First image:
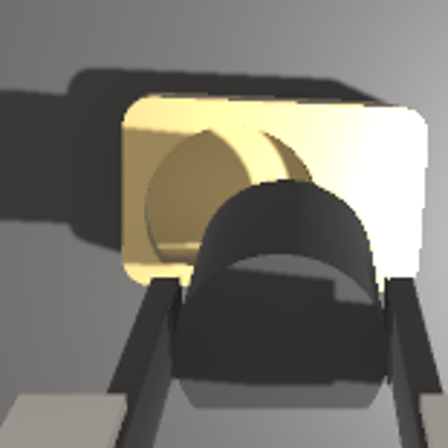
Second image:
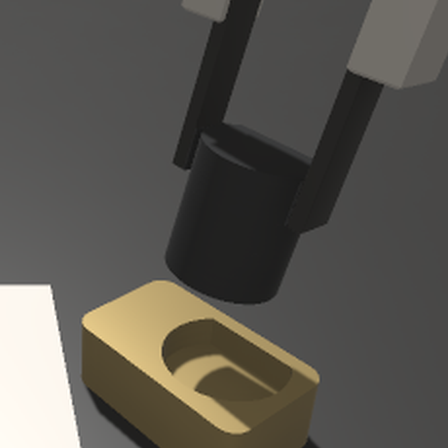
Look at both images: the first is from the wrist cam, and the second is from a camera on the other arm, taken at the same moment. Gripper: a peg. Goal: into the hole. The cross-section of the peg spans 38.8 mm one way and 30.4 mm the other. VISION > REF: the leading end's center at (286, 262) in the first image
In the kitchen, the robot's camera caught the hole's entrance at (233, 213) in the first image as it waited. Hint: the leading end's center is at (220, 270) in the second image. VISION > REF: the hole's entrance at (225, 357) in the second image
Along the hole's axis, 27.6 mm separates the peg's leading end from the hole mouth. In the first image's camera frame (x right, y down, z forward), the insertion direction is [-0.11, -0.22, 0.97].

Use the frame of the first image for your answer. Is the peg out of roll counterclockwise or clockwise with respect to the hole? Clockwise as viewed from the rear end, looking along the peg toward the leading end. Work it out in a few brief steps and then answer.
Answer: Across its leading end, its midline runs from (199, 262) to (372, 262)
Matched to the hole, that would run from (199, 258) to (372, 267)
So it's rolled about 3° counterclockwise
Final answer: counterclockwise
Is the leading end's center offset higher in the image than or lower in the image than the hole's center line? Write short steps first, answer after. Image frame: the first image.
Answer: Leading end at (286, 262), hole at (233, 213)
Gap along the axis ≈ 27.6 mm
Pushed straight in, it lands at (276, 239)
Its miss has a component of 27.2 px toward the bottom of the picture
Scale that way ≈ 3.97 px/mm
Offset = 27.2 / 3.97 = 6.9 mm
Final answer: lower
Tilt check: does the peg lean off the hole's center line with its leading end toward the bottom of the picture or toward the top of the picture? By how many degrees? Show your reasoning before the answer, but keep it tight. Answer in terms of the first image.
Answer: Leading end at (286, 262)
30 mm back along its center line: (282, 318)
If it were straight, that would be at (299, 295)
The difference has a component of 23.2 px toward the bottom of the picture
At about 4.98 px/mm, that's 23.2 / 4.98 = 4.7 mm
Its rear end leans asin(4.7 / 30) = 9° that way, so its leading end points toward the top of the picture
Final answer: up, 9 deg
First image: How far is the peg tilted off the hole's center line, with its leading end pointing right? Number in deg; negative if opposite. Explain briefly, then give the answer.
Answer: Leading end at (286, 262)
30 mm back along its center line: (282, 318)
If it were straight, that would be at (299, 295)
The difference has a component of 16.9 px left
At about 5.13 px/mm, that's 16.9 / 5.13 = 3.3 mm
Its rear end leans asin(3.3 / 30) = 6° that way, so its leading end points right
Final answer: +6
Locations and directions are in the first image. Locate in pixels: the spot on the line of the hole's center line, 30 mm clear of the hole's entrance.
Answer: (238, 235)
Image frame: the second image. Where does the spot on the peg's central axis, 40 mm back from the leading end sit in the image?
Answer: (256, 166)
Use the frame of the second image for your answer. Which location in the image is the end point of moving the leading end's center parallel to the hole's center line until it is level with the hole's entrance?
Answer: (213, 334)
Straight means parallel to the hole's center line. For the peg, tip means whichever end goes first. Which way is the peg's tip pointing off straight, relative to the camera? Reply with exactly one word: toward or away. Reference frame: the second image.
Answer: toward
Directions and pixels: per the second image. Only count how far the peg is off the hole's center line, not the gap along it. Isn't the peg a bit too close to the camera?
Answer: No
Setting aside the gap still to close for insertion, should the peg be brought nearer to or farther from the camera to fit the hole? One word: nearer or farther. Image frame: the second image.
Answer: nearer
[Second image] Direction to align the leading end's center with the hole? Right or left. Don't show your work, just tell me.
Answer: right
